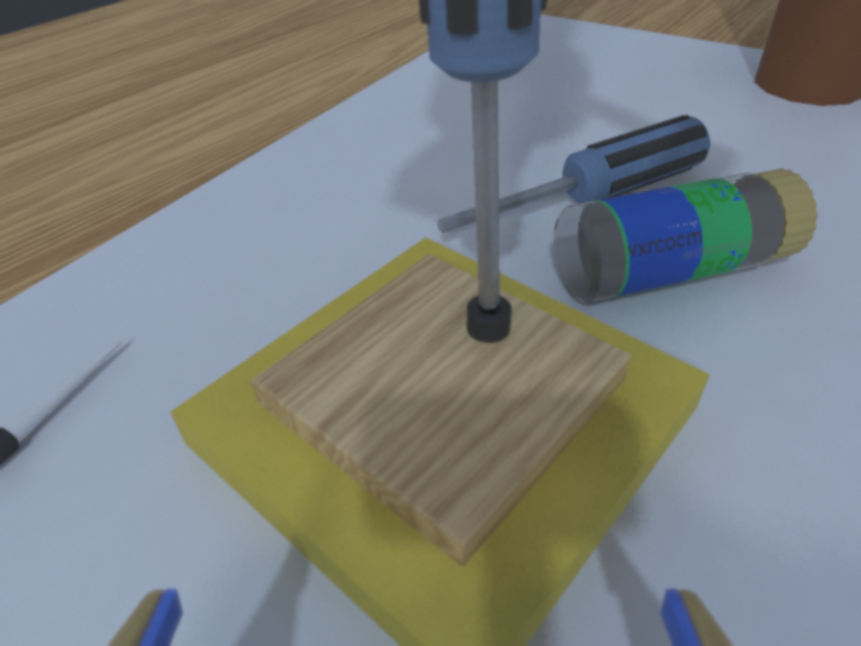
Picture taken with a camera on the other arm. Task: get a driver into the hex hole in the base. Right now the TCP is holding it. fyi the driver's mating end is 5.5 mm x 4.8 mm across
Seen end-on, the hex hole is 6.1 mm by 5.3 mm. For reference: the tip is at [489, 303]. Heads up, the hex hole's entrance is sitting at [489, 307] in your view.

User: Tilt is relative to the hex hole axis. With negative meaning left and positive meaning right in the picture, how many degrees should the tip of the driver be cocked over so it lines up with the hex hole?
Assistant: -3°
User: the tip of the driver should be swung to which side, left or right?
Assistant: left
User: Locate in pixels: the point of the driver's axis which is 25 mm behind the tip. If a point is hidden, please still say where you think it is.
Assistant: [487, 224]
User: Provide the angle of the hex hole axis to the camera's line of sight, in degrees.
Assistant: 49
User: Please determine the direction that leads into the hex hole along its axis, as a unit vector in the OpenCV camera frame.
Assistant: [0.03, 0.73, 0.68]
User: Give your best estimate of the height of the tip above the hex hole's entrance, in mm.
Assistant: 1.3
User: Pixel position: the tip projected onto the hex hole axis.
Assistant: [489, 303]
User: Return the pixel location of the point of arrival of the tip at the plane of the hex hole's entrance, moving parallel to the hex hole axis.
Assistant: [489, 307]
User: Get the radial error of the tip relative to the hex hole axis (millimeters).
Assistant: 0.1
